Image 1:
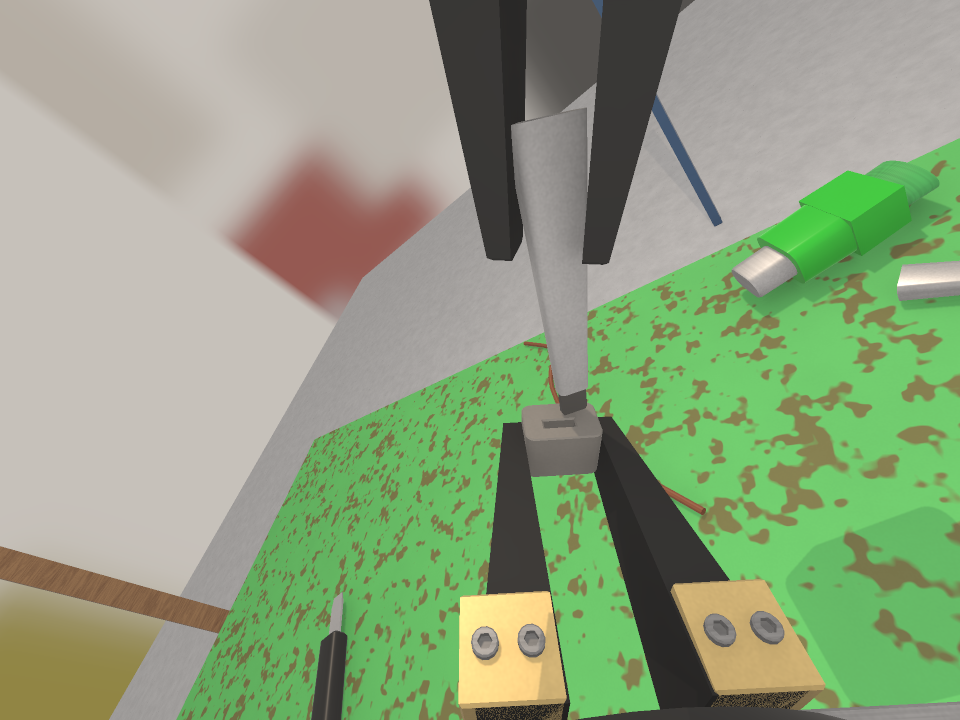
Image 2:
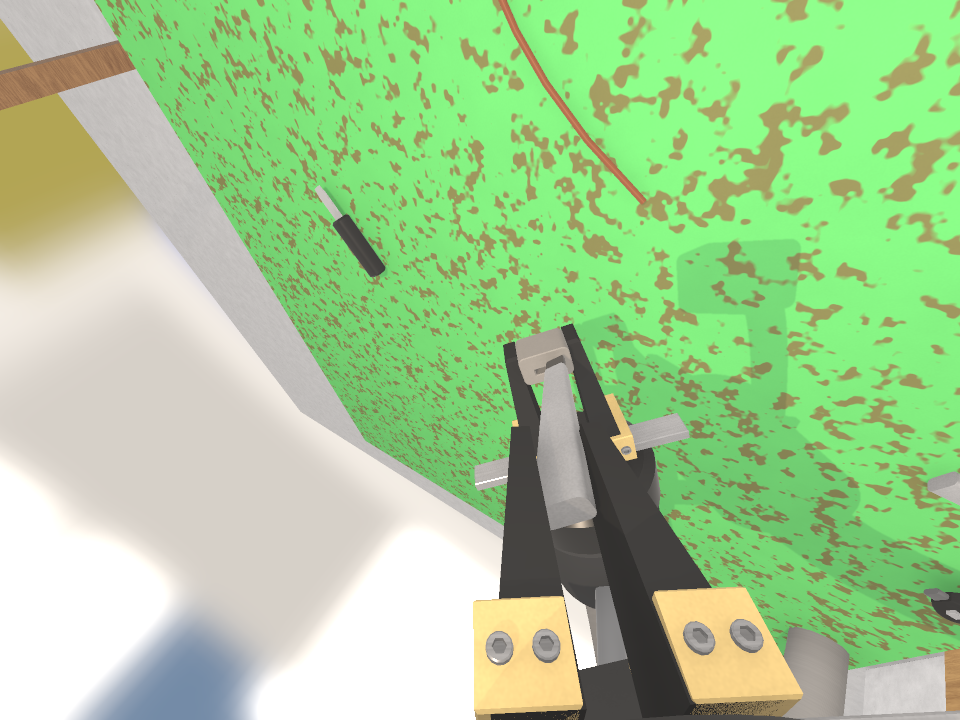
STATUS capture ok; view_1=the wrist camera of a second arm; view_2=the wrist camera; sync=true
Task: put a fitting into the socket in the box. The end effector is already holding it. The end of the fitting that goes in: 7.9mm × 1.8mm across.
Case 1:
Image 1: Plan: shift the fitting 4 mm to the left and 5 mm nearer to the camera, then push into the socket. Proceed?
No. Swing the fitting's rear end 8 degrees to the right and 3 degrees nearer to the camera, pivoting on its tip. Turn it 15 degrees clockwise, as seen from its rear end. Then make that move, and push it straight in.
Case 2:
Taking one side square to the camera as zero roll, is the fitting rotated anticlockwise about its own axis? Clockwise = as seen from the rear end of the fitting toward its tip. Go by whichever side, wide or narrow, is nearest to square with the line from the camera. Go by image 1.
Yes
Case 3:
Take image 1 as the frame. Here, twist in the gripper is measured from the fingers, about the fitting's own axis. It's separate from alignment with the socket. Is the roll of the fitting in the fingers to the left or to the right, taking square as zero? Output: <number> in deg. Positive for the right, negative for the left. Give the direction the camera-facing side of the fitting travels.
+31
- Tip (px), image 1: (573, 410)
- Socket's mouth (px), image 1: (559, 422)
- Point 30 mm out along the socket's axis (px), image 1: (565, 335)
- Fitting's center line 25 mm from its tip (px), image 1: (566, 337)
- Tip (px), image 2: (555, 359)
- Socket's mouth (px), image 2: (546, 369)
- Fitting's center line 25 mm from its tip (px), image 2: (557, 395)
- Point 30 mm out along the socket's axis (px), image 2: (558, 417)
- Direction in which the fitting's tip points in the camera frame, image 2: [0.13, -0.53, 0.84]
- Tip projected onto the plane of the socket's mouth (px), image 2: (555, 358)
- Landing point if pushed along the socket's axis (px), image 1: (573, 411)
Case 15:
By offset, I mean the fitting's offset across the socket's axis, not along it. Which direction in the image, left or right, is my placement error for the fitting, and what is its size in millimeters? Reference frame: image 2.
Right, 5 mm
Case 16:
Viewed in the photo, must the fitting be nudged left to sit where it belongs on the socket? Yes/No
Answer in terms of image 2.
Yes
